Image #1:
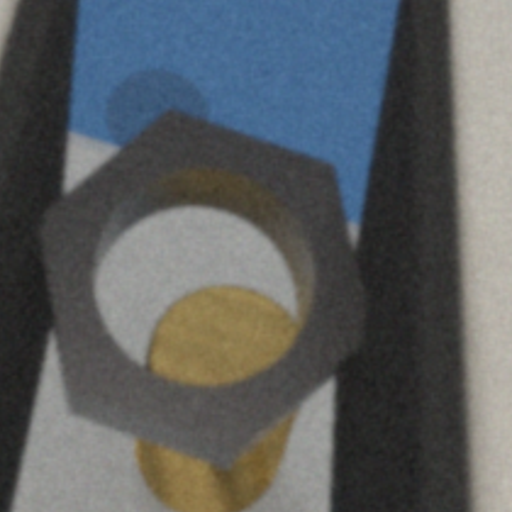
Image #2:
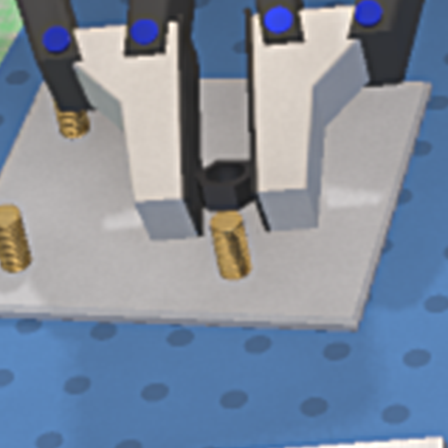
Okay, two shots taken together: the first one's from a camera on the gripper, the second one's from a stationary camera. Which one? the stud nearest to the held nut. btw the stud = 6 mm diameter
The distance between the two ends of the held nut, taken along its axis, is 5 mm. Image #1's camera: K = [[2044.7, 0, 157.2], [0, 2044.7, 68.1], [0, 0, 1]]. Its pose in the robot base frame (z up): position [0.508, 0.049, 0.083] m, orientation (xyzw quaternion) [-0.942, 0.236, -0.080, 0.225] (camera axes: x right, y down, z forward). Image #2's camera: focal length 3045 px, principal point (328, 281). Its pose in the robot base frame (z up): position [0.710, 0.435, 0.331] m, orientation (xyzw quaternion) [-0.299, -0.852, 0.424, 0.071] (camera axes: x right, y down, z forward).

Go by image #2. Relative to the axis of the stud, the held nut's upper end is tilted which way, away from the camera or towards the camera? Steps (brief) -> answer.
If it were straight, the held nut would be seen about 53° from end-on
It's seen about 63° from end-on
Its upper end leans 63 - 53 = 10° away from the camera, so its lower end points towards the camera
Final answer: Away

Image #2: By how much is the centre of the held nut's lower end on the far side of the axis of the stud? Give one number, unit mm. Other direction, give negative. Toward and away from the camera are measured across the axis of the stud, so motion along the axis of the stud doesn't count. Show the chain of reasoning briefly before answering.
Image #2: lower end at (230, 198), stud at (225, 220)
Image #1: lower end at (194, 306), stud at (227, 358)
Let g be the gap along the axis, d the offset away from image #2's camera, and s the offset to the right in image #2
s ≈ 1.5 mm
In image #2 it looks 3.4 mm out along the axis: 0.79 g + 0.61 d = 3.4
In image #1 it looks 1.4 mm out along the axis: 0.34 g - 0.91 d - 0.24 s = 1.4
Solving: g = 4.5 mm, d = -0.3 mm
Final answer: -0.3

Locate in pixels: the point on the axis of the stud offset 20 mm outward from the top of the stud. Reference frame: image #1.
(284, 108)

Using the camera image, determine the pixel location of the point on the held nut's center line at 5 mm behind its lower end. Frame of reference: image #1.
(204, 275)

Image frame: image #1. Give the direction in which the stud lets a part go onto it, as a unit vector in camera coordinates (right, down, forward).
[-0.05, 0.46, 0.89]

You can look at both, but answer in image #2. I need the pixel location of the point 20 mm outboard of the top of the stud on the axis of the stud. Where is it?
(207, 126)

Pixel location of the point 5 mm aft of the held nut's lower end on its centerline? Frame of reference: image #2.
(225, 173)

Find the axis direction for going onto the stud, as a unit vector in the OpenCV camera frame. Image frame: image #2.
[0.13, 0.77, 0.63]

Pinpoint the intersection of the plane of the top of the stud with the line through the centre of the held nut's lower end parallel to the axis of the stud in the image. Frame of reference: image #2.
(234, 219)

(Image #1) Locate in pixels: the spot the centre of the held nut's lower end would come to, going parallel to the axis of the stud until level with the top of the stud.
(186, 352)
